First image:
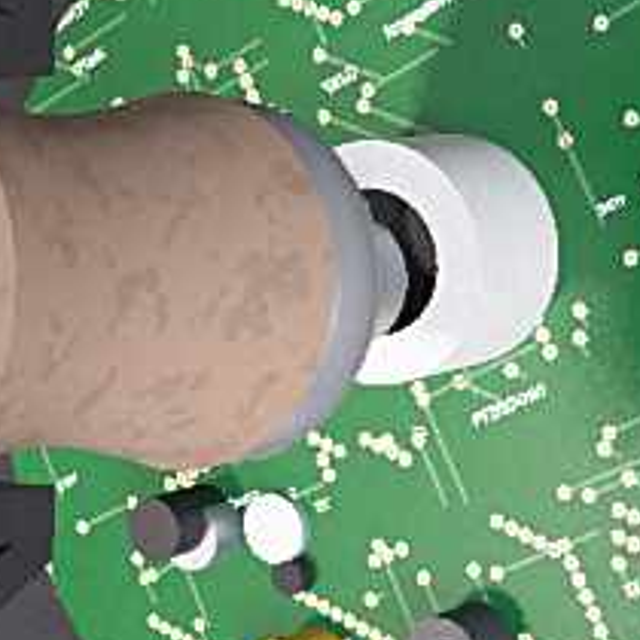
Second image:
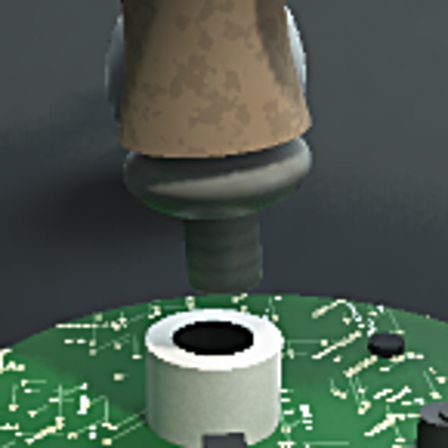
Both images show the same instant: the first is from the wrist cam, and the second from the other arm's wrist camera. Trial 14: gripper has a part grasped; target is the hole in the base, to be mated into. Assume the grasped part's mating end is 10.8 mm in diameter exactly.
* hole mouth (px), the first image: (372, 262)
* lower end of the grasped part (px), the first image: (350, 280)
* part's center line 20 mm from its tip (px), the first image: (198, 280)
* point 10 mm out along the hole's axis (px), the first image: (305, 273)
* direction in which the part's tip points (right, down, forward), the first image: [0.61, 0.00, 0.79]
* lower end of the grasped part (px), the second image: (225, 281)
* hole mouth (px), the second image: (213, 338)
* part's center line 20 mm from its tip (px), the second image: (215, 147)
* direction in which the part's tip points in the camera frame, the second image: [0.10, 0.89, 0.45]
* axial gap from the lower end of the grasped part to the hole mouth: 8.0 mm
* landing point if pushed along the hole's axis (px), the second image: (224, 330)
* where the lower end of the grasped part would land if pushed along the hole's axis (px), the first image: (403, 271)
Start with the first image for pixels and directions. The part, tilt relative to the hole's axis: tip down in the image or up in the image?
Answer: down
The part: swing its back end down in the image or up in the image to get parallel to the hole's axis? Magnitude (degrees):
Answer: 5 degrees down
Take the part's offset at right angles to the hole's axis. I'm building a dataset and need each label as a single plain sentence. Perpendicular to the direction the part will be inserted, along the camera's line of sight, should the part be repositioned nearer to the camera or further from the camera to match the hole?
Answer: It should be repositioned further from the camera.
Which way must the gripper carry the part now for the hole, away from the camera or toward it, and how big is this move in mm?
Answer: Away from the camera, 2.7 mm.
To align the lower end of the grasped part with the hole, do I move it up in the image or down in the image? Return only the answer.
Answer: up
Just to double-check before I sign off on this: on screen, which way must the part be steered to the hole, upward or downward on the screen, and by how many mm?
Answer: Upward, 1.1 mm
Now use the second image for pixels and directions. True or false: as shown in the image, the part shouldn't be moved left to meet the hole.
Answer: False
